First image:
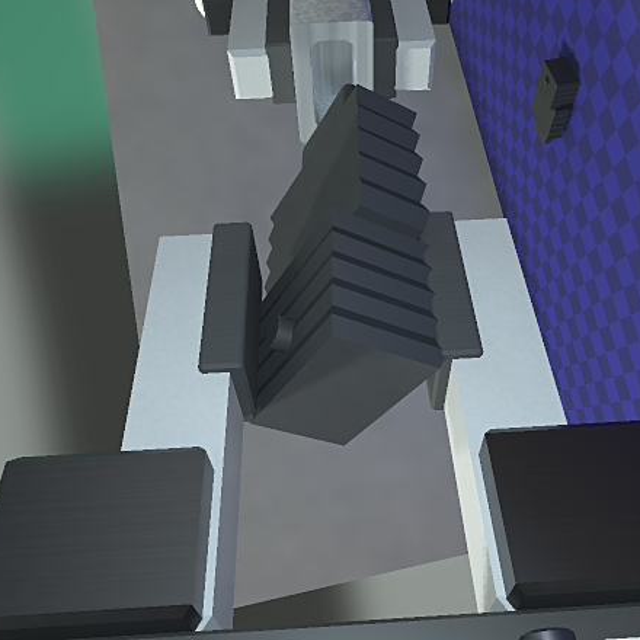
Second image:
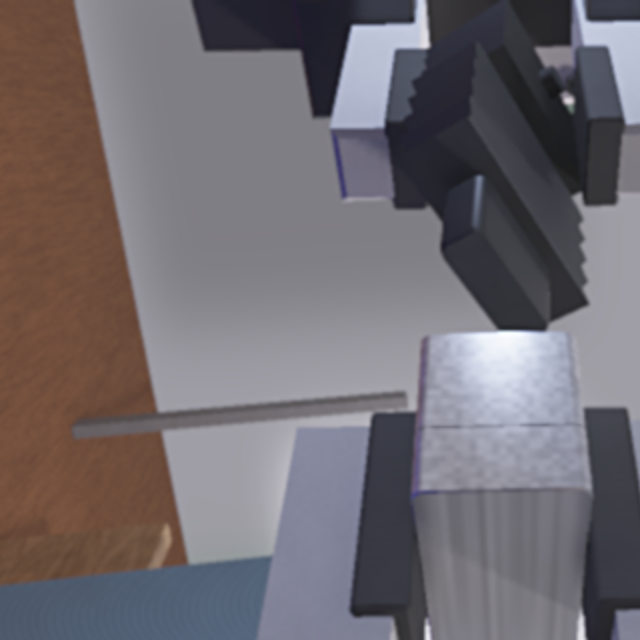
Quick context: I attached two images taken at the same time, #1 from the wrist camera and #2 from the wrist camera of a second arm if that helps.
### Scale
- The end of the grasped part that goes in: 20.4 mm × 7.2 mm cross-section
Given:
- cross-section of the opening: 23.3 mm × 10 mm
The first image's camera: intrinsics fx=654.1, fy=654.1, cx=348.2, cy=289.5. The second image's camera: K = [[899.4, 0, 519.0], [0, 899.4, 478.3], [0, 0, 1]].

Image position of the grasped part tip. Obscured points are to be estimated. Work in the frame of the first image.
[337, 124]
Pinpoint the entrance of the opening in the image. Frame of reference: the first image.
[334, 86]
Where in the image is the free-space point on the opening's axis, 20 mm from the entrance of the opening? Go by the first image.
[337, 140]
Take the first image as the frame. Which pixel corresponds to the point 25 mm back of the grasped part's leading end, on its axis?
[338, 209]
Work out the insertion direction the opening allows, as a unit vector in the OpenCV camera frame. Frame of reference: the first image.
[-0.05, -0.77, 0.64]
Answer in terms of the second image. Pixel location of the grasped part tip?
[496, 292]
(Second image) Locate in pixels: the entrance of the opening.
[500, 429]
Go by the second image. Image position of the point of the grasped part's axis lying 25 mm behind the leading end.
[500, 198]
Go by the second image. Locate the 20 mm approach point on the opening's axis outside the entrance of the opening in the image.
[498, 329]
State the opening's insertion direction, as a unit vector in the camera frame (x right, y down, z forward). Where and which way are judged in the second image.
[0.03, 0.75, -0.66]
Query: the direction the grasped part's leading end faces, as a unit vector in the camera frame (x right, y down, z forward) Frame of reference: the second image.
[-0.01, 0.74, -0.67]
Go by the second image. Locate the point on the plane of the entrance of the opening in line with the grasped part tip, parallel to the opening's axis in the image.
[499, 398]
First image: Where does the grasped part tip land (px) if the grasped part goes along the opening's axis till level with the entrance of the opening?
[333, 66]
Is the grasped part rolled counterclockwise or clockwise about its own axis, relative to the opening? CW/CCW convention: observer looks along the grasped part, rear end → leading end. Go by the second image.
Clockwise
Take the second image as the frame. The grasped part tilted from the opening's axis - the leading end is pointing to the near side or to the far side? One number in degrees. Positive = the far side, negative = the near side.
-0.7
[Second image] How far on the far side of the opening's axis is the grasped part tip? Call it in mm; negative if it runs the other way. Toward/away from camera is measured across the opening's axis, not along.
-5
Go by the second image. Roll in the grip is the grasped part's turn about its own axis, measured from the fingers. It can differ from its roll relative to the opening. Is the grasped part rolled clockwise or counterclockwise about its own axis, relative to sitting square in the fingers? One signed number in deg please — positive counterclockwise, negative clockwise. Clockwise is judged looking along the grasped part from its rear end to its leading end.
-30.6
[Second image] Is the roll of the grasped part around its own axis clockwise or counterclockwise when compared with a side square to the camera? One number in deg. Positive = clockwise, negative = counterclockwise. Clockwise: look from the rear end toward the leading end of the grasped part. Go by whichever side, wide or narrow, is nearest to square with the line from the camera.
33.8
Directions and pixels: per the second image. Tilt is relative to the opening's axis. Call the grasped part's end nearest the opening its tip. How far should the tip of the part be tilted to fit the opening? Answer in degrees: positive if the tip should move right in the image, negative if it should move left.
+2.3°
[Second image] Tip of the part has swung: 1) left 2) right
1
